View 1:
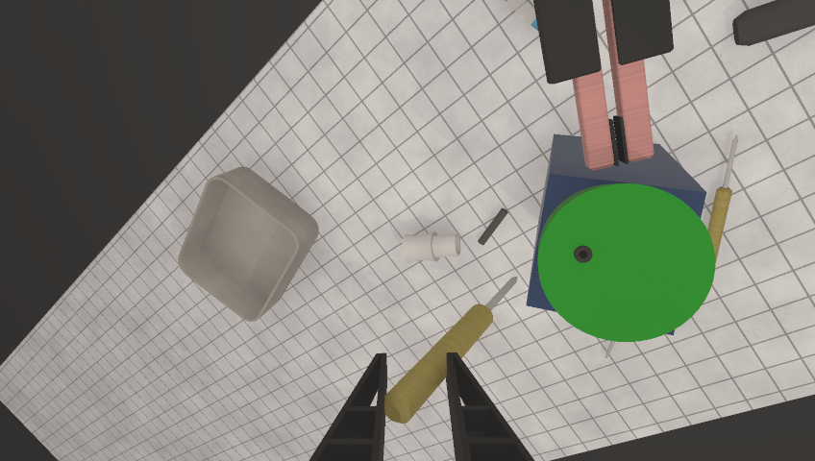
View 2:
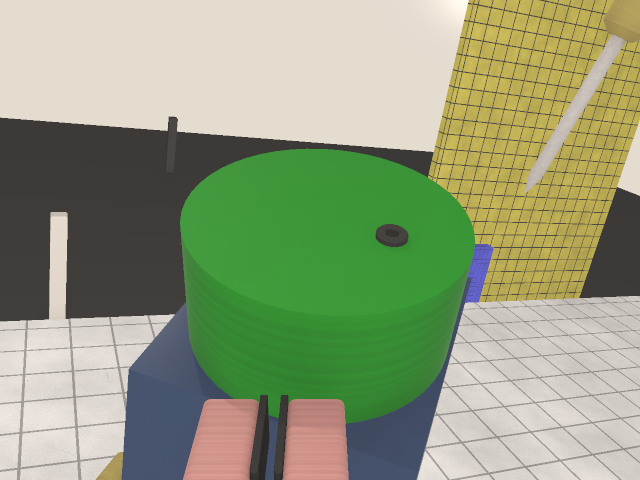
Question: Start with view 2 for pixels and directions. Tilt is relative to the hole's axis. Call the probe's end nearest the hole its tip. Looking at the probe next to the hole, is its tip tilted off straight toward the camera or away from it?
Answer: Its tip is tilted off toward the camera.
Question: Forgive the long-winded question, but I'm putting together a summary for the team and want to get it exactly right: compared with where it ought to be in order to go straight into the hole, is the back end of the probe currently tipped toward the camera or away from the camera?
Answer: Away
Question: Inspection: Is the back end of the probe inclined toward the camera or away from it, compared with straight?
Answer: The back end is inclined 14° away from the camera.
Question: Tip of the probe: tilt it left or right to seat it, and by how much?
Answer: Right by 15°
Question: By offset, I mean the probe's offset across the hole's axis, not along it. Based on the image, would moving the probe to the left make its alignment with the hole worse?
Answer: No
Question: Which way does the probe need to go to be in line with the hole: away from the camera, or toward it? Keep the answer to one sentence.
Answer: It needs to go toward the camera.
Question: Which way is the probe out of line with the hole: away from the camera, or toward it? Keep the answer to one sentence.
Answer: It is out of line away from the camera.
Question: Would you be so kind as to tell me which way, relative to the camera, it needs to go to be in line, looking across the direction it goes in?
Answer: Toward the camera
